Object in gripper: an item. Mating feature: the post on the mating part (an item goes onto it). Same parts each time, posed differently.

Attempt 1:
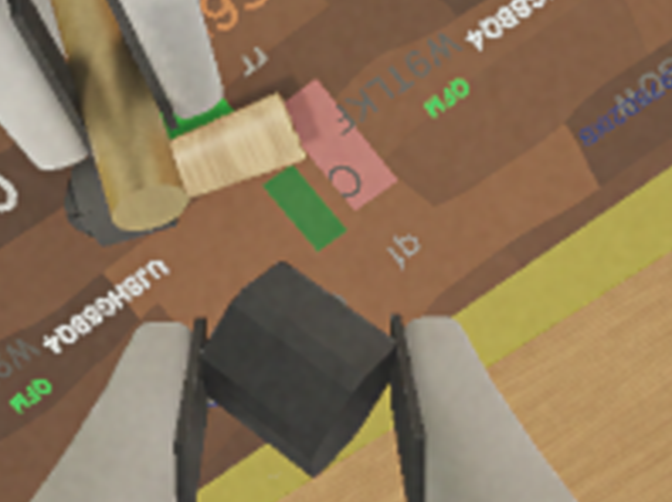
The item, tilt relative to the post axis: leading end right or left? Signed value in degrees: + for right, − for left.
-33
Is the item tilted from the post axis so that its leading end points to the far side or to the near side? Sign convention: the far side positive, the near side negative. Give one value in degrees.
-5
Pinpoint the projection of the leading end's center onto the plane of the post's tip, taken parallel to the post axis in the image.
(195, 189)
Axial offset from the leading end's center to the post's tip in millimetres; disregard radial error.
15.5 mm

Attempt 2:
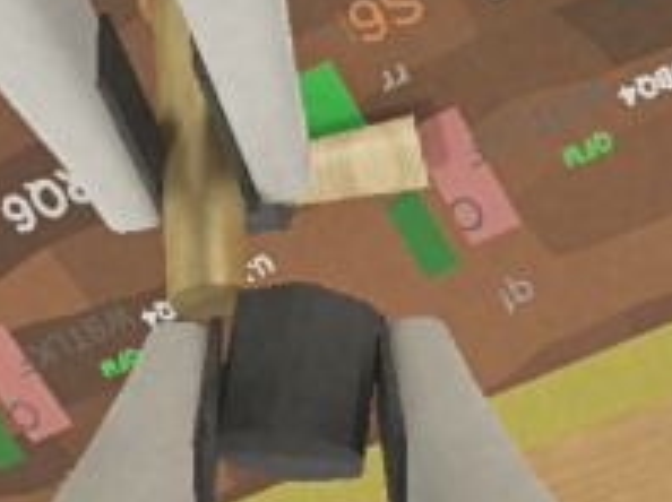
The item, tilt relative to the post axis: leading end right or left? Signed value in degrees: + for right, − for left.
14
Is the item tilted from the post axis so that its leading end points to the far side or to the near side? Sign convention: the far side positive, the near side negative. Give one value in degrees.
-1
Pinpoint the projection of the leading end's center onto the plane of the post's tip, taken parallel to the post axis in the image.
(306, 292)
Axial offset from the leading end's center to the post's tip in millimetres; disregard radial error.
2.2 mm

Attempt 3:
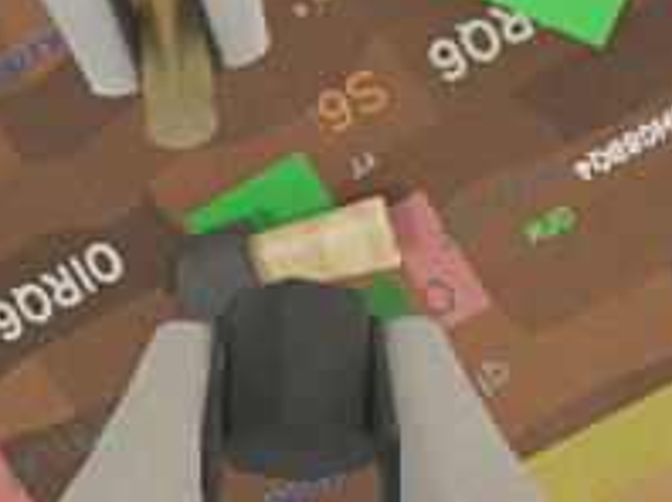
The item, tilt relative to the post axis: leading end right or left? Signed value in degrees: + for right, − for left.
8
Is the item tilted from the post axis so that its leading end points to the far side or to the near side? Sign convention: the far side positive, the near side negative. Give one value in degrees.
-8
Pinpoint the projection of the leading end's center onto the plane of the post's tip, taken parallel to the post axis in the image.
(260, 100)
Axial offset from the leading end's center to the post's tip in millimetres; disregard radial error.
28.3 mm

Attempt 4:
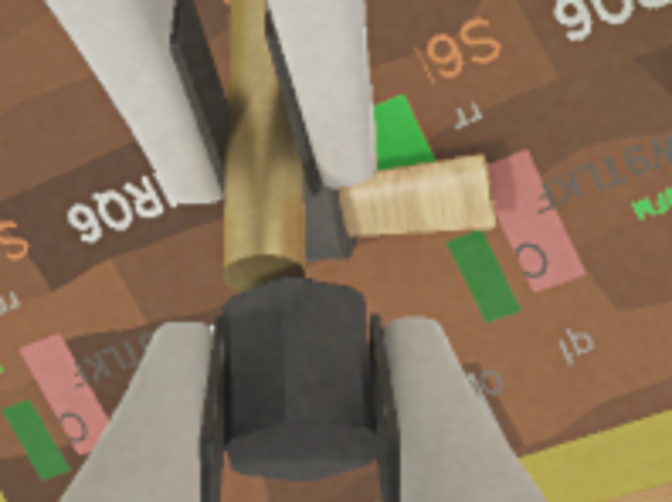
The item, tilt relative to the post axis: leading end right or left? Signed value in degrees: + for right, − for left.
-2
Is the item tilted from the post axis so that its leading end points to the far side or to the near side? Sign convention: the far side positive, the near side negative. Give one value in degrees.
0
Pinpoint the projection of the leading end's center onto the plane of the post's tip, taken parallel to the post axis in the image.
(294, 285)
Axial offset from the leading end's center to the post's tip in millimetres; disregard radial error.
2.8 mm

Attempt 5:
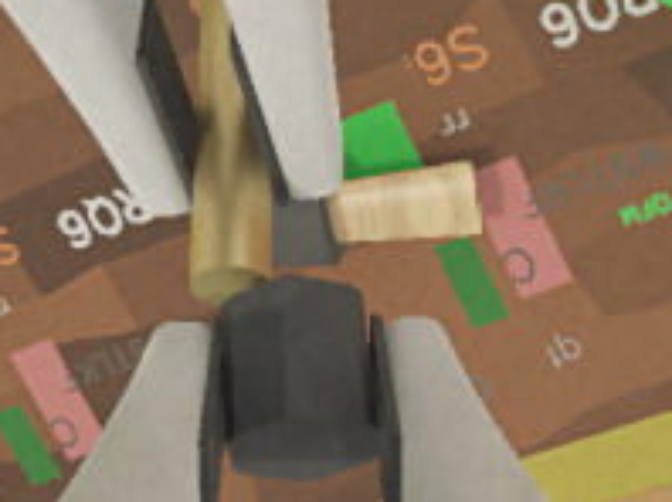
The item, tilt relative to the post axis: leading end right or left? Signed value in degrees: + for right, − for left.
-3
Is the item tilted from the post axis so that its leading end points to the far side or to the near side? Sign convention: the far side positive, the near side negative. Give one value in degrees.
1
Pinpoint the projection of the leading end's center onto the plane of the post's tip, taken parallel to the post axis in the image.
(293, 285)
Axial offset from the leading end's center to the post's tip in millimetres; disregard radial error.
2.7 mm

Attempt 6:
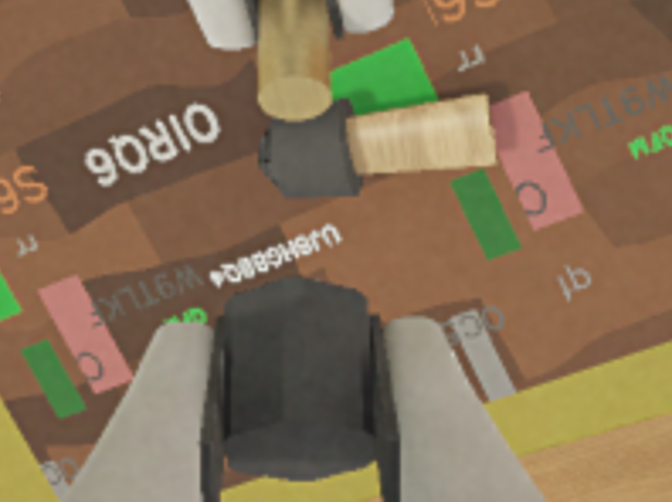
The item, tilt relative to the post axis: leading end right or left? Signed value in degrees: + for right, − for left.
0
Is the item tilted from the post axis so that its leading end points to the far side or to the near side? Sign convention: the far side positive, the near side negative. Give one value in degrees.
0
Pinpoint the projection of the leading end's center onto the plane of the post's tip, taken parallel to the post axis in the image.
(295, 98)
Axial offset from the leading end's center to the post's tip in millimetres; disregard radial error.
25.0 mm

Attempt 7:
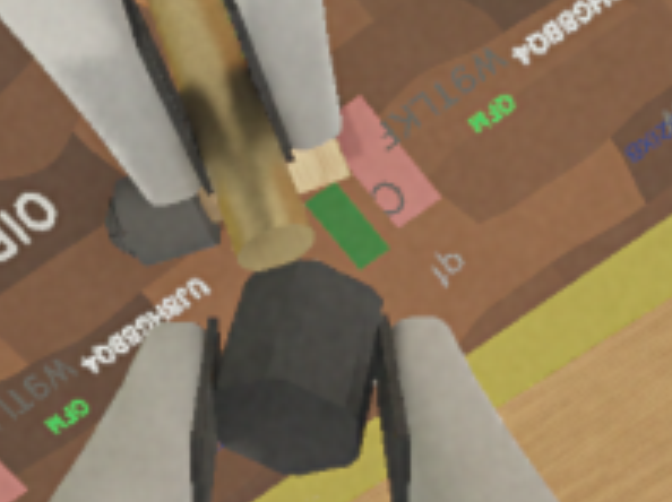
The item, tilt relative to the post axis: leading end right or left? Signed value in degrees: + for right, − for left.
28
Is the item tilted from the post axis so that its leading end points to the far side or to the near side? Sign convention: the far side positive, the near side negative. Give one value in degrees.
19
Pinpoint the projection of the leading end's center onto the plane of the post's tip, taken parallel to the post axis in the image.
(295, 254)
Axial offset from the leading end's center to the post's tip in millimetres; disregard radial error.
6.0 mm

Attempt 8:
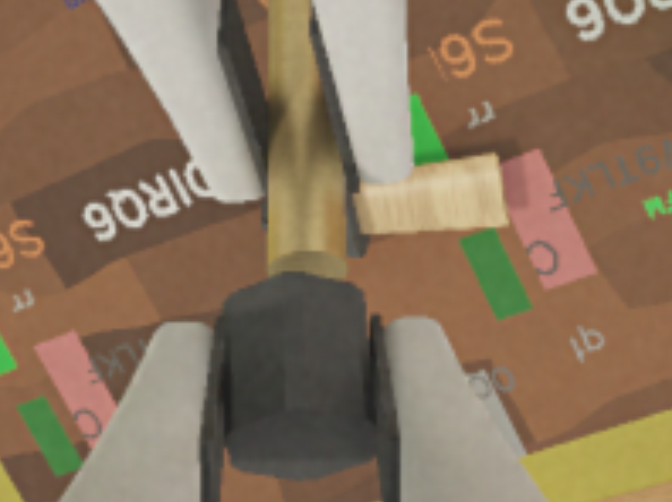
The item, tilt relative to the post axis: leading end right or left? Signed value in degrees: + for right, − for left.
-2
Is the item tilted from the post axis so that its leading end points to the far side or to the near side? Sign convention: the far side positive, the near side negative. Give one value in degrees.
4
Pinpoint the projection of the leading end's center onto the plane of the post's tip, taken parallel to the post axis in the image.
(294, 267)
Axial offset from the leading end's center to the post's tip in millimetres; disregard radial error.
4.6 mm
